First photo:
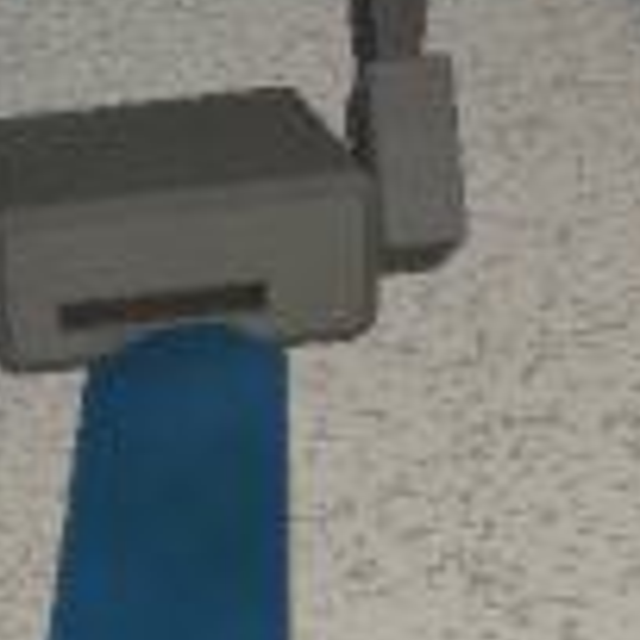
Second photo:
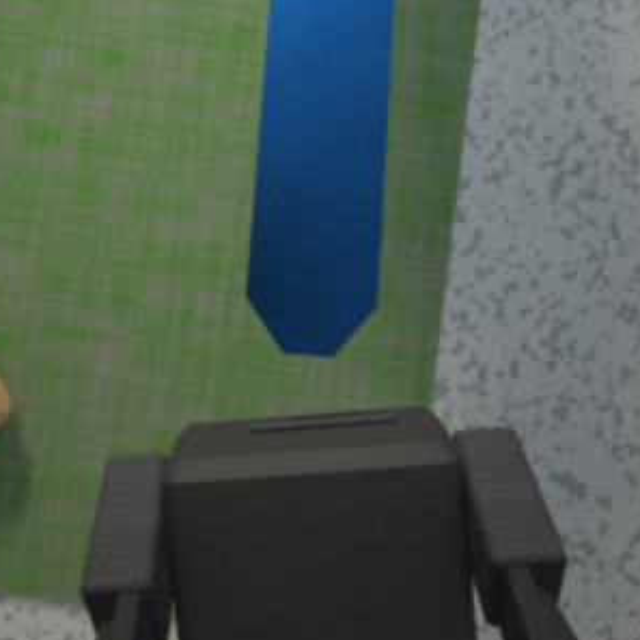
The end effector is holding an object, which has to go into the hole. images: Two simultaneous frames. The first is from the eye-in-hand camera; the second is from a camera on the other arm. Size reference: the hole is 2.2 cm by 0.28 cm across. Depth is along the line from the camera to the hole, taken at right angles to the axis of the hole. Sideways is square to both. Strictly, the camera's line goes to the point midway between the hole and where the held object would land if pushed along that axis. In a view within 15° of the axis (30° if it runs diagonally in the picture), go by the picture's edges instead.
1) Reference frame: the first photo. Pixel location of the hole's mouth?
[162, 309]
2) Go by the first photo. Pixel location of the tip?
[188, 327]
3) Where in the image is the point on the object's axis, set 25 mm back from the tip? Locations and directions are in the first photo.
[179, 456]
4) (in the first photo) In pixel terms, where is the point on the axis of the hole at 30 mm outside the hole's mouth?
[200, 402]
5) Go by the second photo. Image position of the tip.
[307, 355]
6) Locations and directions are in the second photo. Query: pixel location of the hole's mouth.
[323, 423]
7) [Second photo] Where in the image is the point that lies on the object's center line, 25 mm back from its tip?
[318, 191]
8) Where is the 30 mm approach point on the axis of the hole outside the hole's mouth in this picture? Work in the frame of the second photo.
[305, 227]
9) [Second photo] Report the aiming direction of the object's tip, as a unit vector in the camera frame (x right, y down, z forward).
[-0.08, 0.99, -0.15]
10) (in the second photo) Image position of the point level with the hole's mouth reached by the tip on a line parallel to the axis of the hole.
[314, 427]
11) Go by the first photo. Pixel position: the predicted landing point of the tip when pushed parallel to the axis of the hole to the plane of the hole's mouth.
[175, 296]
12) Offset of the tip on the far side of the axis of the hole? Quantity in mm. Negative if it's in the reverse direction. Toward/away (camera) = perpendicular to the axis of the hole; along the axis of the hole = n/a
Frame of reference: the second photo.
-1.2
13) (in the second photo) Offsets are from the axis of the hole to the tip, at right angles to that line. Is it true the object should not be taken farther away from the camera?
No
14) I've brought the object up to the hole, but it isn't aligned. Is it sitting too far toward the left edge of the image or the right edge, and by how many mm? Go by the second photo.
The left edge, 1.4 mm
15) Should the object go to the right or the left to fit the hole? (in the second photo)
It should go to the right.
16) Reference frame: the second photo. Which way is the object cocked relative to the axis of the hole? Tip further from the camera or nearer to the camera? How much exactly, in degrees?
10.4° nearer
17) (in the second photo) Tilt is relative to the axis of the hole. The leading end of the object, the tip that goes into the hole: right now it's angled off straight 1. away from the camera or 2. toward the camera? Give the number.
2
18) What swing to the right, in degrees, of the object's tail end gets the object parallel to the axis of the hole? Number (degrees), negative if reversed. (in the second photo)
-9.2
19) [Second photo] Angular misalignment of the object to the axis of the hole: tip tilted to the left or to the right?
left
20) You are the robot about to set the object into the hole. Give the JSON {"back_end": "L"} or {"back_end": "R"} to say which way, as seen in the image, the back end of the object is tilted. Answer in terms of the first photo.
{"back_end": "L"}
